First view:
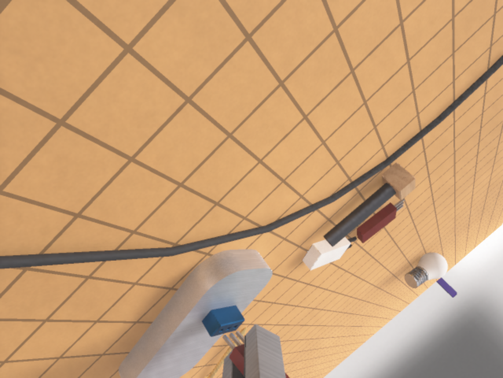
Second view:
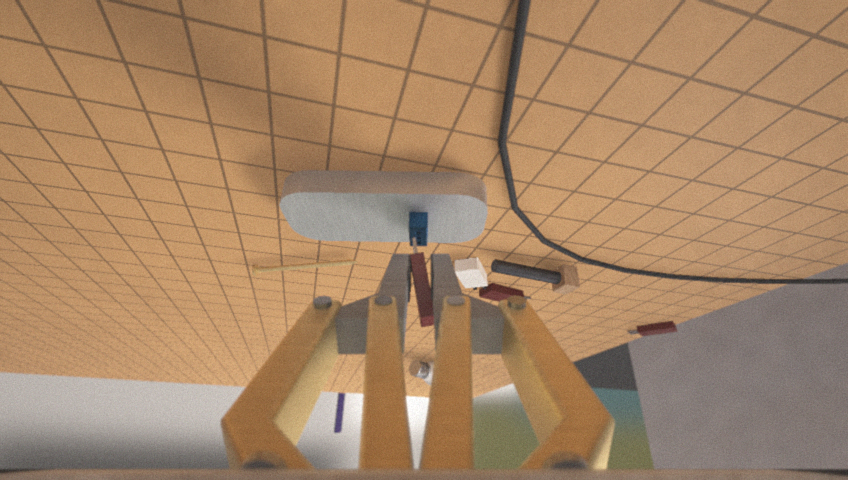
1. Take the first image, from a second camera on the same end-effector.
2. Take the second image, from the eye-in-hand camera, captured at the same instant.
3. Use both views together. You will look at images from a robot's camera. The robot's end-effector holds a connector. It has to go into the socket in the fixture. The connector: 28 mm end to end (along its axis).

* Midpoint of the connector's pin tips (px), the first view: (230, 334)
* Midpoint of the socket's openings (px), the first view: (228, 328)
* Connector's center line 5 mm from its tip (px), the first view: (239, 344)
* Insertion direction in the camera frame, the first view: [-0.54, -0.66, 0.52]
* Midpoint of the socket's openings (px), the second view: (418, 238)
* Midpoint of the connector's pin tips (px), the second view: (414, 243)
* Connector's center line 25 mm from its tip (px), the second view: (426, 311)
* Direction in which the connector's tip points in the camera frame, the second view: [-0.16, -0.88, 0.45]
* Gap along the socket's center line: 1.4 mm
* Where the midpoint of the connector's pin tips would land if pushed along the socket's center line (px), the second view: (414, 239)
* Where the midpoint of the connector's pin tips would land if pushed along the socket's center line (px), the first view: (228, 330)
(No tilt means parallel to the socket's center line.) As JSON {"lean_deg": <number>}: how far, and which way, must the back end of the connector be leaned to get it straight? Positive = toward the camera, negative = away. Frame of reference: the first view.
{"lean_deg": -6}
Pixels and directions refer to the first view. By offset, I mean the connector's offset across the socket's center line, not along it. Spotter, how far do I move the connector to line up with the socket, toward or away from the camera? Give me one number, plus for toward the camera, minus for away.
+1.7 mm
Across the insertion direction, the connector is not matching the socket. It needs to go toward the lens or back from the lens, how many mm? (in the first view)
Toward the lens, 1.7 mm.
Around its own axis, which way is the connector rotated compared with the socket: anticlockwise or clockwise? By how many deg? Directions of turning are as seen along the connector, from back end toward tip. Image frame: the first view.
0°
